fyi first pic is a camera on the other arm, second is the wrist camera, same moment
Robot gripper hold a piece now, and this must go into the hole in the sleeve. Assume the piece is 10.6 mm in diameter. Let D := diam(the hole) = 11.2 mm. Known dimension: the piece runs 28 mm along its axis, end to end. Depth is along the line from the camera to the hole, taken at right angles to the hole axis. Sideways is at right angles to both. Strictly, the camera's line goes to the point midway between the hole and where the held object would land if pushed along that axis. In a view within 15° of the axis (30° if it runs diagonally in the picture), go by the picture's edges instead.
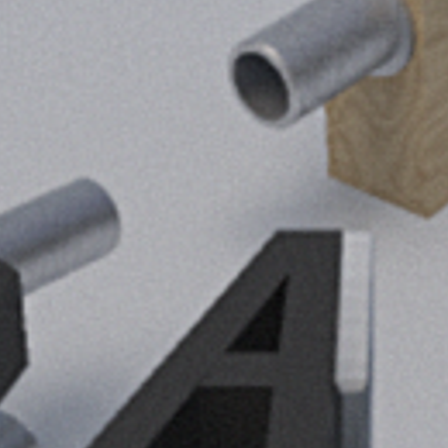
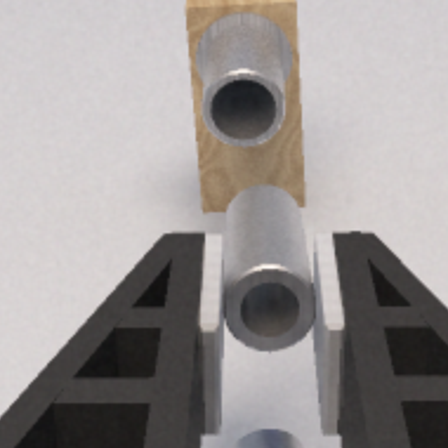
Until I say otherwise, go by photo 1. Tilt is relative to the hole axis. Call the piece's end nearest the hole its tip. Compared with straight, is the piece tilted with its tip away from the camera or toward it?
It's tilted with its tip away from the camera.
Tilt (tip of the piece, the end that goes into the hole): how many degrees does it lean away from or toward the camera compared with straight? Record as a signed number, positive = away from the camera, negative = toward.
6.9°
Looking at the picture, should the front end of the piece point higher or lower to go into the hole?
higher
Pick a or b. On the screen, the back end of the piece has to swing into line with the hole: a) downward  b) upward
a
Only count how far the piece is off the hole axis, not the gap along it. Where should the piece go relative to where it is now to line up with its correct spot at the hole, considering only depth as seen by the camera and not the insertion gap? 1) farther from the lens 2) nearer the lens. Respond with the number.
1
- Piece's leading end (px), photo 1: (92, 216)
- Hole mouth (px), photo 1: (260, 86)
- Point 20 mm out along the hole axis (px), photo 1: (160, 148)
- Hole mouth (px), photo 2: (243, 109)
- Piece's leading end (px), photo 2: (263, 221)
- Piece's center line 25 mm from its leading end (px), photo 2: (269, 300)
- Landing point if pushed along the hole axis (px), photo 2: (260, 115)
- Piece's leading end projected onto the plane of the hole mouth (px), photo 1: (276, 99)
